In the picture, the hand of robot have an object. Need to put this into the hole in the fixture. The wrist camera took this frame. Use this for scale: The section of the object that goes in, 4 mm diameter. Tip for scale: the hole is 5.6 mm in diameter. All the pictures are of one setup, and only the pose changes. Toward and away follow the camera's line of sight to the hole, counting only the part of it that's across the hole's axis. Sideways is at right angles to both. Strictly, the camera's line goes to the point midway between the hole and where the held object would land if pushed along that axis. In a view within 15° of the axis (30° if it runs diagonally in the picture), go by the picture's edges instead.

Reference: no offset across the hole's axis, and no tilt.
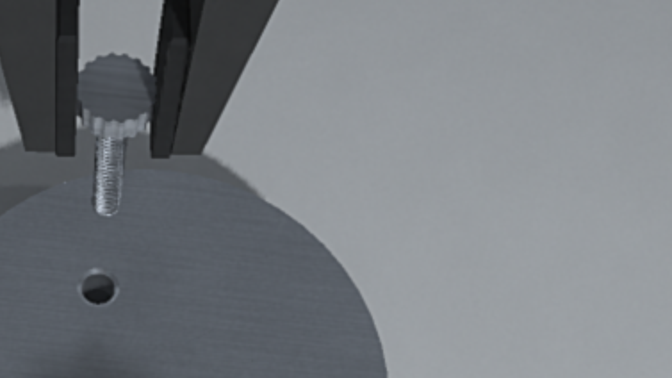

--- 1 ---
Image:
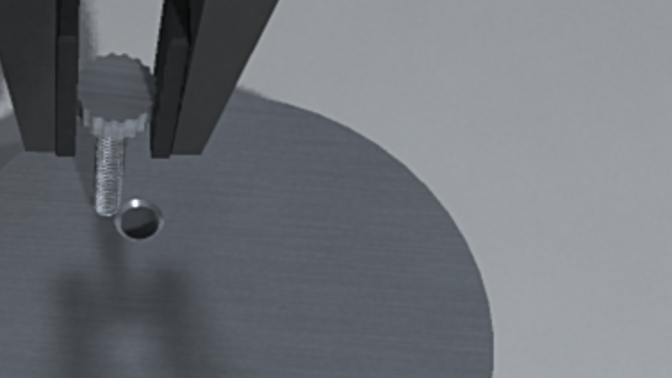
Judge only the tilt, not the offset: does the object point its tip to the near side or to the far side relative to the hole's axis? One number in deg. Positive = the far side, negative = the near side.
5

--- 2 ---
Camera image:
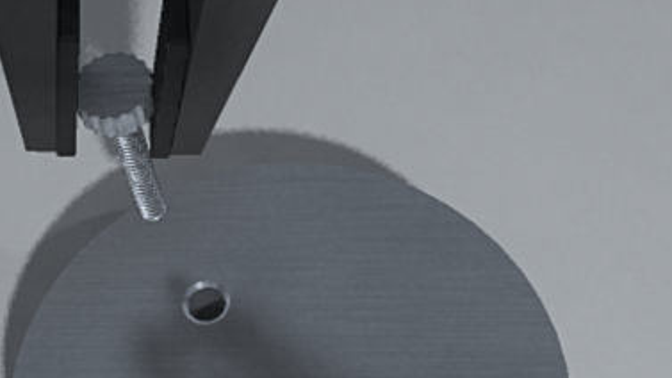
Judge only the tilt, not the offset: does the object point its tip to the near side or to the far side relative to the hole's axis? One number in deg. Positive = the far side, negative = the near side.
0

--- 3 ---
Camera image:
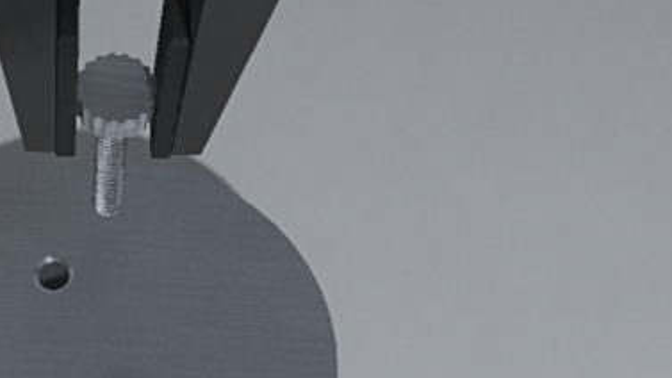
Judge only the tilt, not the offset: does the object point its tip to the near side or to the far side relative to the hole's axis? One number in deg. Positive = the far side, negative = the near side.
3

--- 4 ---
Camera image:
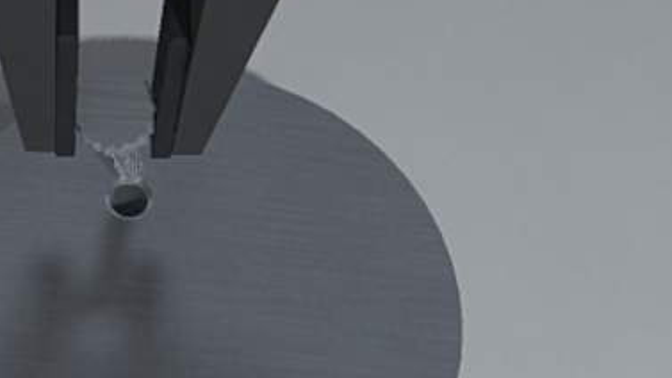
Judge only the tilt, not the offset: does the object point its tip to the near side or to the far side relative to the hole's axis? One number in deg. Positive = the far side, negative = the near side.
16

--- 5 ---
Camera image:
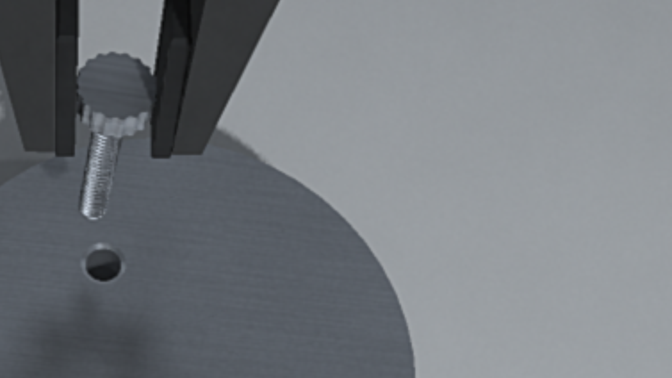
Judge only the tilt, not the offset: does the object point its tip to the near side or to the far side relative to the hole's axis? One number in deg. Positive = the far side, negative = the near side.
-2

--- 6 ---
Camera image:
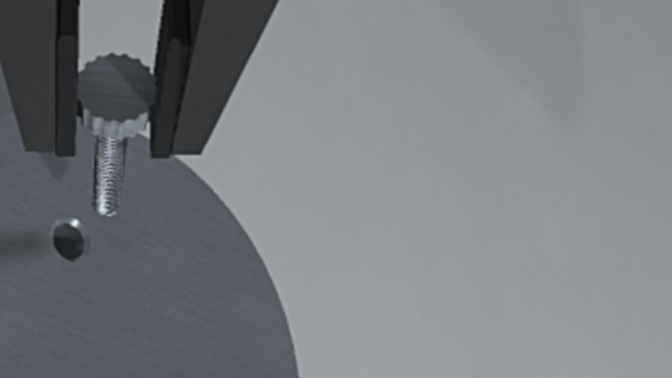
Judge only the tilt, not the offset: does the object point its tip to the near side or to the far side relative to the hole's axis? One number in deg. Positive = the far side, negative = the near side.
25

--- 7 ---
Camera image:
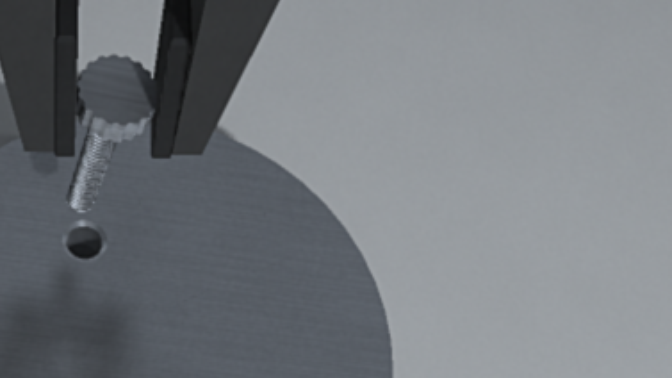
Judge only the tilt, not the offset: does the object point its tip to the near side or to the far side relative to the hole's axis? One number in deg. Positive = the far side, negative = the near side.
0
